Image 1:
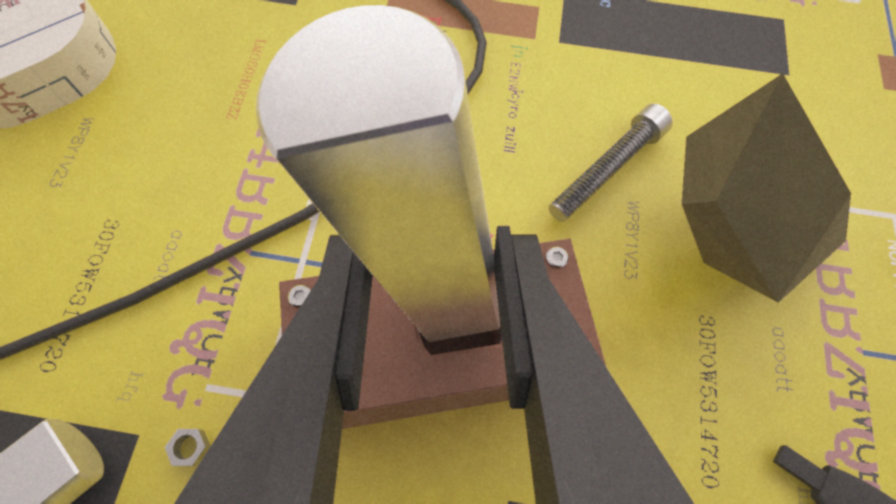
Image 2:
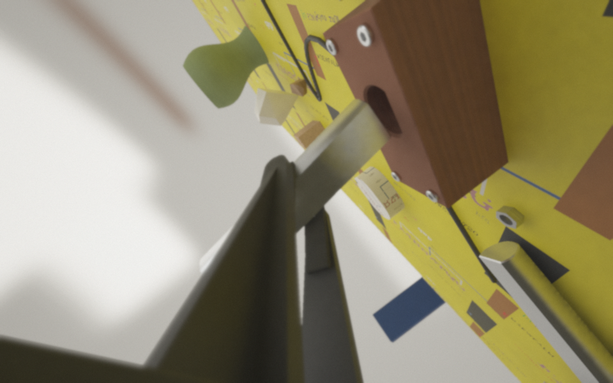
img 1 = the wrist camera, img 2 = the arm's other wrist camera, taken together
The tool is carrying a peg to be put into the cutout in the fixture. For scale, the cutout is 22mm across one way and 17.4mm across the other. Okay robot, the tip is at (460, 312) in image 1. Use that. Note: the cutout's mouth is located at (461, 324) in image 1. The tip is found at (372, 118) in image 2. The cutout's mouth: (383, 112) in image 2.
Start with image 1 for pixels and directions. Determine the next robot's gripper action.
Swing the peg's back end 9° right and 4° to the far side, pivoting on its tip. Move the peg 1 mm right and 2 mm to the near side. Then guide it straight in.
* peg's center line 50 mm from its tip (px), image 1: (426, 238)
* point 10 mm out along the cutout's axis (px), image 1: (463, 313)
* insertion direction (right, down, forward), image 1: [-0.02, 0.39, 0.92]
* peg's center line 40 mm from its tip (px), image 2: (302, 190)
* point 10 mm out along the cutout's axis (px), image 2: (362, 128)
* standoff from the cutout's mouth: 4 mm
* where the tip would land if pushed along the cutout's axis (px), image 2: (380, 112)
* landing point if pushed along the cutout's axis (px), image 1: (459, 317)
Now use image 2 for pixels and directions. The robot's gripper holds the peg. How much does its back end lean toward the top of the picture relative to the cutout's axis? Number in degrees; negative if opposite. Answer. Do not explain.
-9
